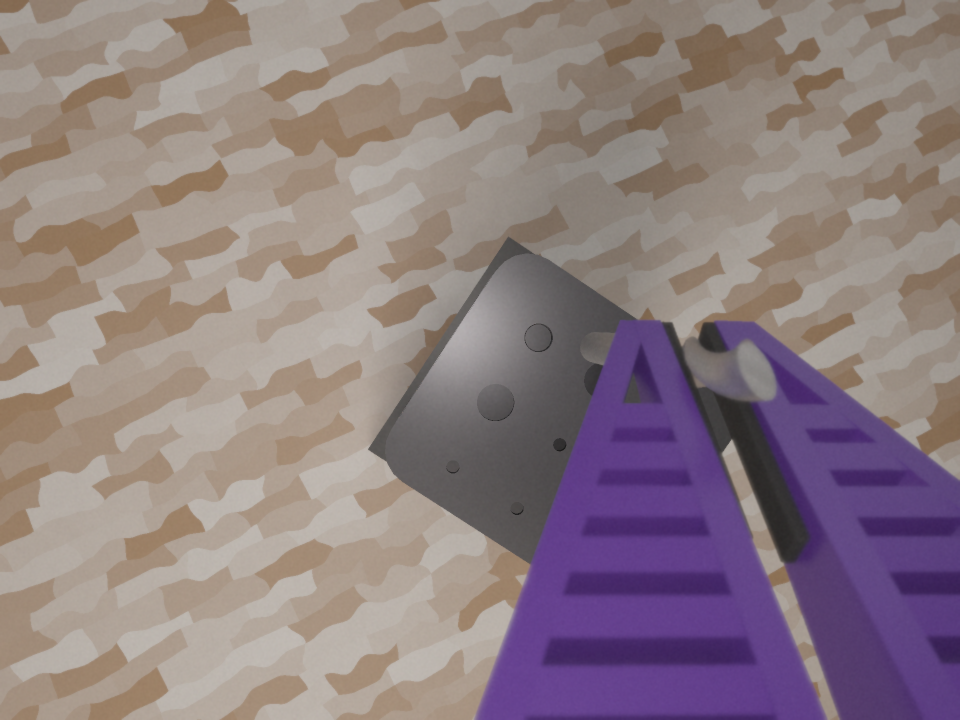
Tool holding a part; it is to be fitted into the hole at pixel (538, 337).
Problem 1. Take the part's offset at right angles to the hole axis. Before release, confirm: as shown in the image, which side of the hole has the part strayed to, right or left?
Right
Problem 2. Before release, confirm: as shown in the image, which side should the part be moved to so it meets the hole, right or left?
Left
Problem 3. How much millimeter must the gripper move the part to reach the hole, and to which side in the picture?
7 mm to the left
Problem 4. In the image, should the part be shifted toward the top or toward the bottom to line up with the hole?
Toward the top
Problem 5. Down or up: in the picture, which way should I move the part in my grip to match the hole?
up
